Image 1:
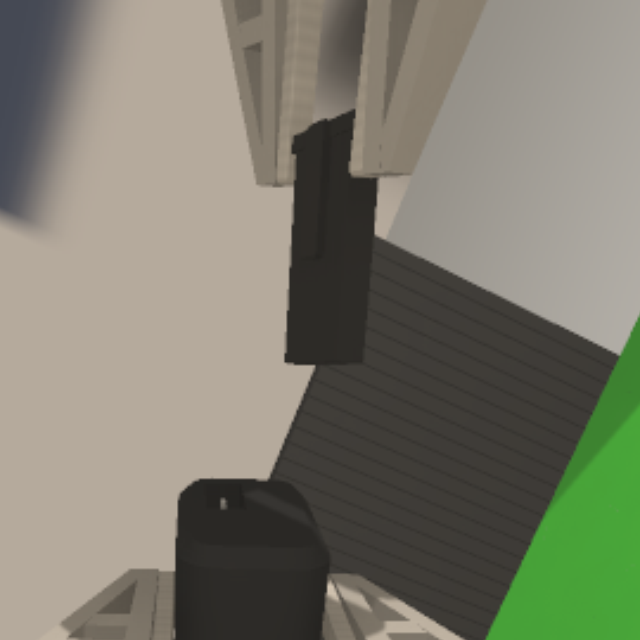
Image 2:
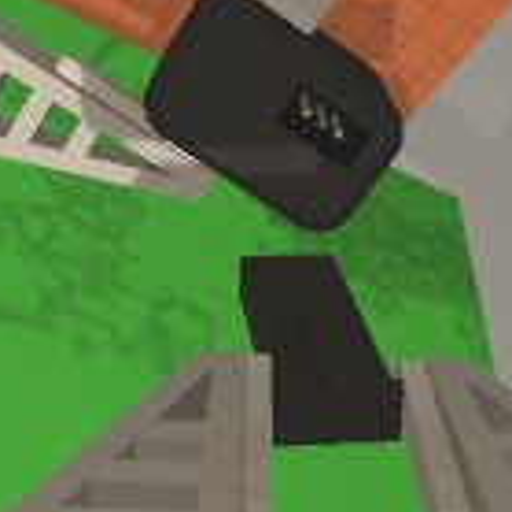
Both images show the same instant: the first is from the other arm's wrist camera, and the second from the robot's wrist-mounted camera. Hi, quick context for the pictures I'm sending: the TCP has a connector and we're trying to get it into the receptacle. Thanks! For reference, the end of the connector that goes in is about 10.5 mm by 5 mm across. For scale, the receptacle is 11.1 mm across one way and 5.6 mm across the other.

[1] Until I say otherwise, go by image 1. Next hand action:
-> Tilt the connector's rear end 10° toward the viewer, pivoting on its leading end. Roll it 32° clockwise, as seen from its rear end. Move the connector 12.5 mm to the left and 4.2 mm toward the viewer. Then guide it straight in.
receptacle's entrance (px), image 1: (224,495)
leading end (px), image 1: (322,364)
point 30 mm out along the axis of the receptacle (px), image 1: (235,274)
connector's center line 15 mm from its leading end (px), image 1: (330,247)
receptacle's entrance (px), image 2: (323,126)
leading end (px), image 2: (285,273)
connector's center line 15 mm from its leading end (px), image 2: (309,340)
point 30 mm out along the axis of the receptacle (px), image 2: (340,199)
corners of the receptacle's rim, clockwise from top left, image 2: (300,82), (372,133), (346,169), (274,120)
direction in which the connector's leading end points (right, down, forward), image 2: [-0.14, -0.50, 0.85]
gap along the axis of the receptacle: 18.8 mm
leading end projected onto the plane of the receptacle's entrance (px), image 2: (282,220)
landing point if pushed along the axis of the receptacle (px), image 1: (308,491)
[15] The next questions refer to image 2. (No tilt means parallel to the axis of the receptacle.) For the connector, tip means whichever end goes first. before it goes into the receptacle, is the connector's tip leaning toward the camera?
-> yes
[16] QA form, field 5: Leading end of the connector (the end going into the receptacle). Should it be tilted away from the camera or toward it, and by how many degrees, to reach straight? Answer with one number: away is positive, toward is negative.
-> 7°
